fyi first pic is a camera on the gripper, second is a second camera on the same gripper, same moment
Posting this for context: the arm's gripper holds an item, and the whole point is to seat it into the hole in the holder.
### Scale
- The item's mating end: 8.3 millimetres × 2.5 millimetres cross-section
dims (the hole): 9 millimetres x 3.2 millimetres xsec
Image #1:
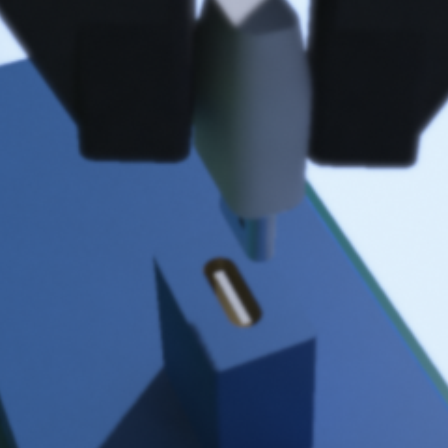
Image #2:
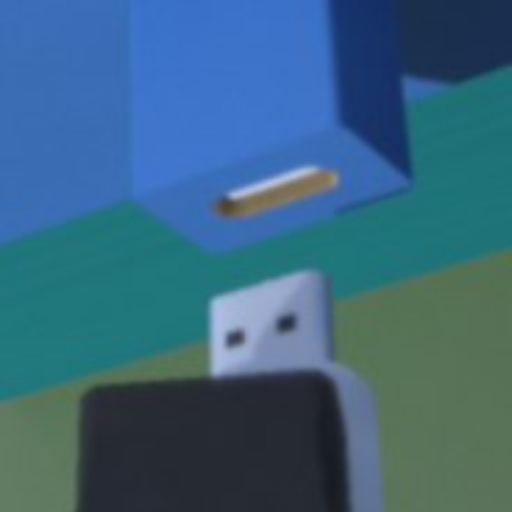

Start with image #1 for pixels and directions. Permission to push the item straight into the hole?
Not yet. Tilt the item's back end 2 deg to the left, pivoting on its tip. Move the item 1.4 mm to the left. Then guide it straight in.

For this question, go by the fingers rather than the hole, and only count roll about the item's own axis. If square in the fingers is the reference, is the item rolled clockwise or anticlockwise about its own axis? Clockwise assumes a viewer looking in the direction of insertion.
Anticlockwise
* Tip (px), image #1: (246, 231)
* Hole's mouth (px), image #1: (232, 291)
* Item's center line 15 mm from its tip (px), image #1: (250, 97)
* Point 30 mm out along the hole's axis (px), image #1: (222, 25)
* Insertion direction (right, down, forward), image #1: [0.01, 0.75, 0.66]
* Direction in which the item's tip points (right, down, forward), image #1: [-0.03, 0.76, 0.65]
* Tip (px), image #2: (269, 289)
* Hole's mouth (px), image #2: (273, 193)
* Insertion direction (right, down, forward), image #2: [-0.03, -0.81, 0.58]
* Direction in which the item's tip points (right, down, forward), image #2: [-0.01, -0.79, 0.61]
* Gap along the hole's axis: 7.3 mm
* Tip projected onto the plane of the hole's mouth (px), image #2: (263, 183)
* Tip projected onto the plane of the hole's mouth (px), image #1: (247, 287)

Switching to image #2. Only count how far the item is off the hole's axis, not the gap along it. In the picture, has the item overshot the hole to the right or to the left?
It has overshot to the left.
